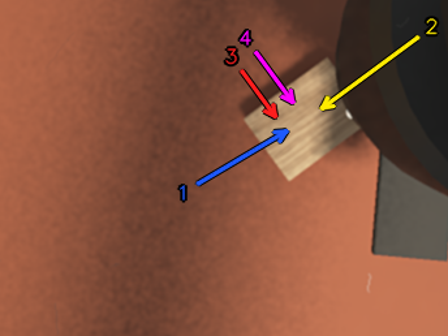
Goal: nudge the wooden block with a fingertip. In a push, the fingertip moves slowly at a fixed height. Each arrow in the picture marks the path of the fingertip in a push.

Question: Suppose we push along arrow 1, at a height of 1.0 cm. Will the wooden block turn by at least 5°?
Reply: No
